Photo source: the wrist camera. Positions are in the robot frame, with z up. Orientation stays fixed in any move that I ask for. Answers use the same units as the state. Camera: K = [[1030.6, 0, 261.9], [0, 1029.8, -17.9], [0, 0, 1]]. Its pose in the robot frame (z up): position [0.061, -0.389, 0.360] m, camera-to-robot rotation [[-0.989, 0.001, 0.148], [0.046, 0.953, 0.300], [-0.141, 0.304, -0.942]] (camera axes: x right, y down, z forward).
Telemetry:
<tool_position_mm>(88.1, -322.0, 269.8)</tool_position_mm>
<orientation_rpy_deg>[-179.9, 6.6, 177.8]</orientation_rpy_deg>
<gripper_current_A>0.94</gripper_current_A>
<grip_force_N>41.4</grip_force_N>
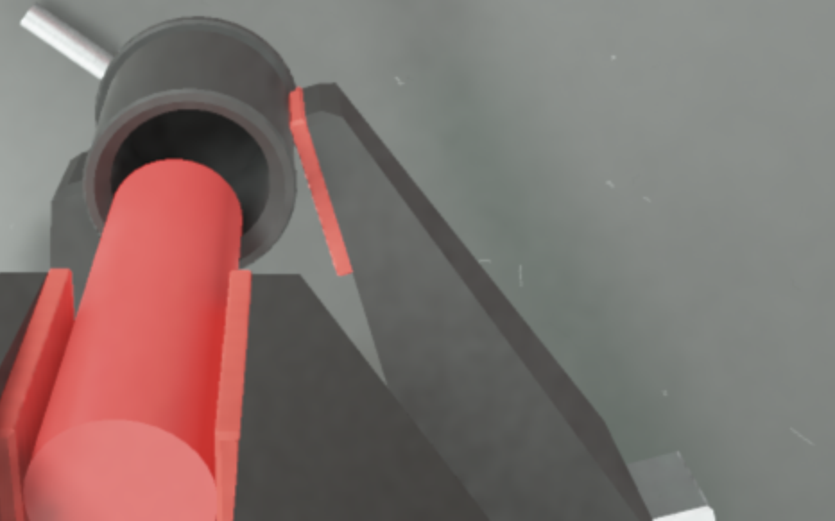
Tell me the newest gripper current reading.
0.94 A
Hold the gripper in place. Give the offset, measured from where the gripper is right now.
(0.0, 0.0, 0.0)
